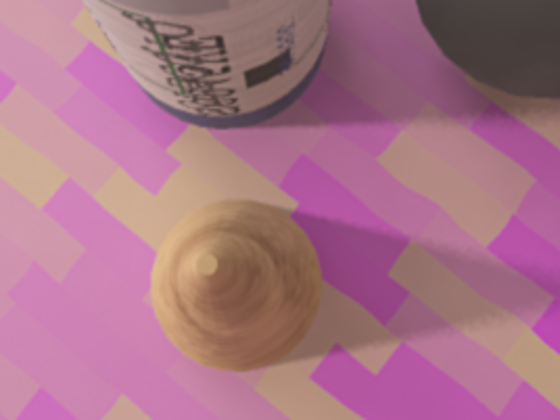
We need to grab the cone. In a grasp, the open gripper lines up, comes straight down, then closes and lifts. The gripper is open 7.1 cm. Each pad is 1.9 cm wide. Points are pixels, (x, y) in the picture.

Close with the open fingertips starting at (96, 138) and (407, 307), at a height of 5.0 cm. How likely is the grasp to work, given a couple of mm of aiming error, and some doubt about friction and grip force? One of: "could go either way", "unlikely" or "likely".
could go either way
